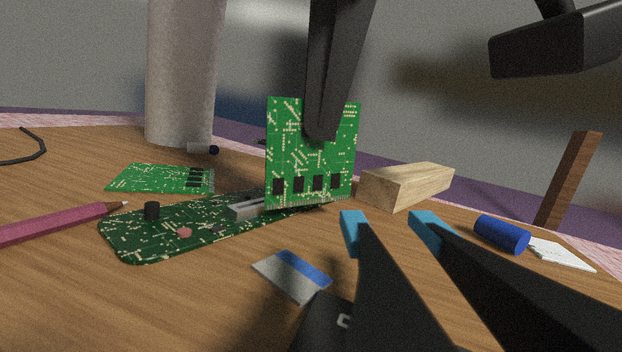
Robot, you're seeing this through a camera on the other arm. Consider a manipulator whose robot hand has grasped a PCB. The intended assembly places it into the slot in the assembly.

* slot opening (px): (275, 198)
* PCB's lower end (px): (310, 204)
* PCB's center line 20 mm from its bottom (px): (312, 176)
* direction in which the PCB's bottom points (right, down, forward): [-0.07, 0.96, 0.28]
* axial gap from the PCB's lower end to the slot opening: 4 mm
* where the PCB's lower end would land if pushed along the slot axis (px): (309, 209)
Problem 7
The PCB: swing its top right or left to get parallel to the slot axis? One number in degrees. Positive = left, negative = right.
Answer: -6
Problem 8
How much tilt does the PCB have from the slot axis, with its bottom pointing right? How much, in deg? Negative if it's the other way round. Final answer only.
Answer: +6
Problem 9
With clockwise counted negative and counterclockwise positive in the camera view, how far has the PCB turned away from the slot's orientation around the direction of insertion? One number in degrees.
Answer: -24°
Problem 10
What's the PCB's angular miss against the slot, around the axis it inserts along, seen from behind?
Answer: 24 degrees clockwise
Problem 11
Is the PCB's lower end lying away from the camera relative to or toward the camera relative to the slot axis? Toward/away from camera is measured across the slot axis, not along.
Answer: toward
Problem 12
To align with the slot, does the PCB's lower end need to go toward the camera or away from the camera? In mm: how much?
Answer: 10 mm away
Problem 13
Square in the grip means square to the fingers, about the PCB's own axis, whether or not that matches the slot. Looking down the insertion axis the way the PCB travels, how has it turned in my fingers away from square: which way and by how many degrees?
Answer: Counterclockwise, 23 degrees
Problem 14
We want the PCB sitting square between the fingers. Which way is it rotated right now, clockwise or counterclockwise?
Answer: Right now it's rotated counterclockwise, by 23°.
